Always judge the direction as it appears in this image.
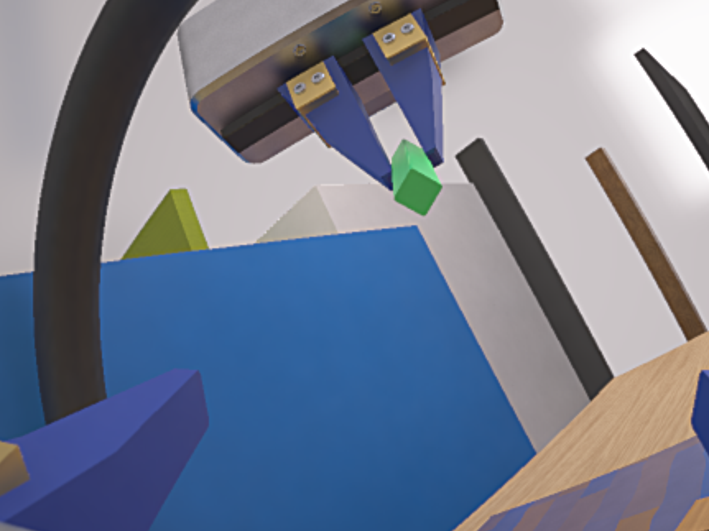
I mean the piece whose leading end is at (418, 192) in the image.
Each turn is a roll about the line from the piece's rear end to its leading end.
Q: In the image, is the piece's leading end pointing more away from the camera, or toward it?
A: Toward
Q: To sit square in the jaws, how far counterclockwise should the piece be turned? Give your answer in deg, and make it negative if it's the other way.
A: -32
